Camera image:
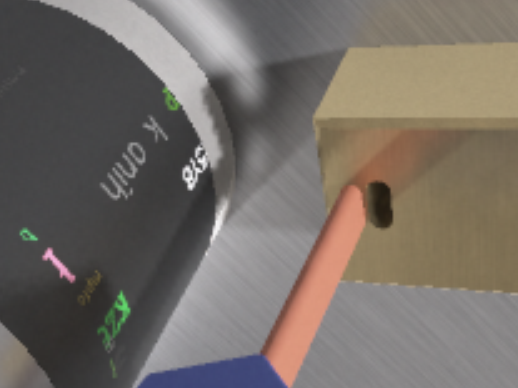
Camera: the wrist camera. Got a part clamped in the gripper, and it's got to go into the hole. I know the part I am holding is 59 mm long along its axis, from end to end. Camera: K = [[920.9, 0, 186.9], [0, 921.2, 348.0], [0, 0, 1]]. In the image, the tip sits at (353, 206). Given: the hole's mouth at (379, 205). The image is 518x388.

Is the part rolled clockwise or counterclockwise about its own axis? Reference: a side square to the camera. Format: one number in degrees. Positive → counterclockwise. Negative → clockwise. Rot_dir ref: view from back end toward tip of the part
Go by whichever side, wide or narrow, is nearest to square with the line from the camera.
28
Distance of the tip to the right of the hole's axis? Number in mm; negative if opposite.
-3.1
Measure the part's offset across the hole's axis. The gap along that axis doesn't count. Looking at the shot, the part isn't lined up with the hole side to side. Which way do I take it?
Right
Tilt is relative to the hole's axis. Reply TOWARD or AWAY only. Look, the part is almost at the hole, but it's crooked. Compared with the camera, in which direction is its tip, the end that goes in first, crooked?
TOWARD
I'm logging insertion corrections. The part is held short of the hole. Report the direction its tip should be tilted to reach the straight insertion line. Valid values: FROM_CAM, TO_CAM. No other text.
FROM_CAM
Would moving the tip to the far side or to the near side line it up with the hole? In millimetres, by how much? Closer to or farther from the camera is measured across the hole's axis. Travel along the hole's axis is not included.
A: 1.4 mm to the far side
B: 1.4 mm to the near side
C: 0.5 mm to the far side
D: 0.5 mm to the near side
B
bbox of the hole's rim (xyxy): [366, 181, 393, 228]
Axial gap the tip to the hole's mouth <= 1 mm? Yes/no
yes
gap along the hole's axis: 0.3 mm
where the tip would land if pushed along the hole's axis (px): (354, 204)
